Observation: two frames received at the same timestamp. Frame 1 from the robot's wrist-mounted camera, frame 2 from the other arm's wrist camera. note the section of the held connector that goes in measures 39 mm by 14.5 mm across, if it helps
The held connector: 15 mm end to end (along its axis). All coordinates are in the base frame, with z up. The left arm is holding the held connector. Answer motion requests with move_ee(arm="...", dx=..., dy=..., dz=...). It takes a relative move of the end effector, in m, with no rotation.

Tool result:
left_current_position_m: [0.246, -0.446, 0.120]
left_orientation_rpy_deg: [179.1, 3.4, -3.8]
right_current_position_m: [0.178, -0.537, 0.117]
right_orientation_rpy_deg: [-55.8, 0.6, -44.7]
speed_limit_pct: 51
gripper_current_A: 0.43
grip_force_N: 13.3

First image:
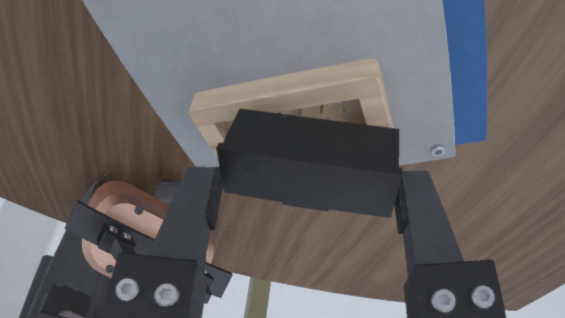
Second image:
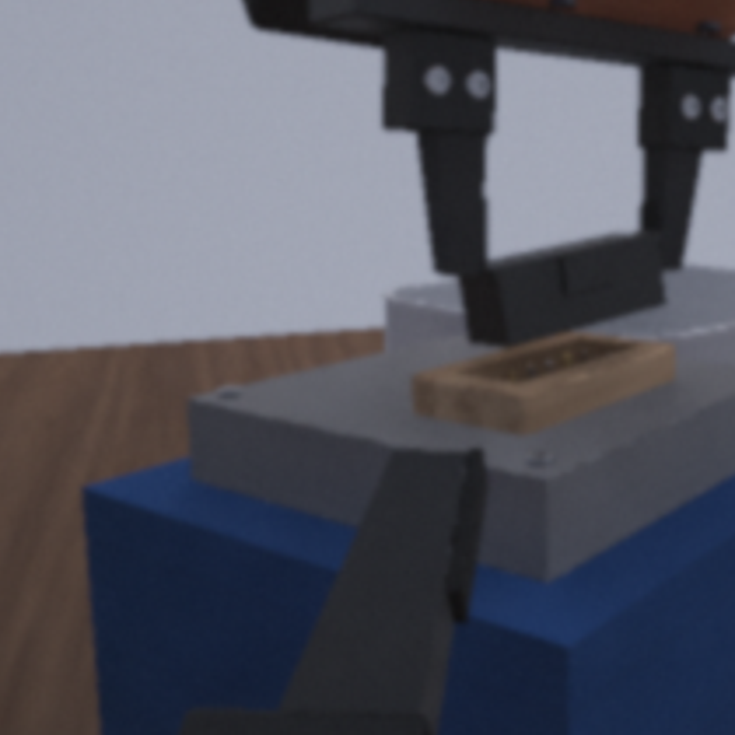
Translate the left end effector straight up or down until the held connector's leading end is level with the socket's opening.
move_ee(arm="left", dx=0.000, dy=0.000, dz=-0.006)
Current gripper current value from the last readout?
0.43 A
